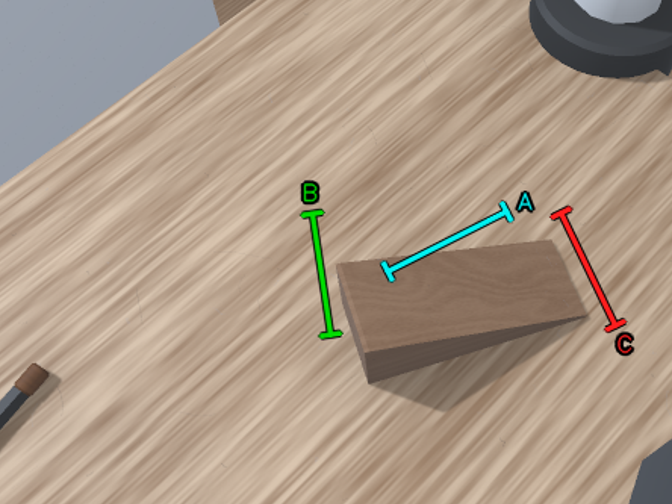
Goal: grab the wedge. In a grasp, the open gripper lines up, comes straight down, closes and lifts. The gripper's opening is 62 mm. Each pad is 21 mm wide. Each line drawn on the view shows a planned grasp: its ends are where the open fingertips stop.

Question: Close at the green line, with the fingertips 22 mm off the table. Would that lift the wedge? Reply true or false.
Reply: false
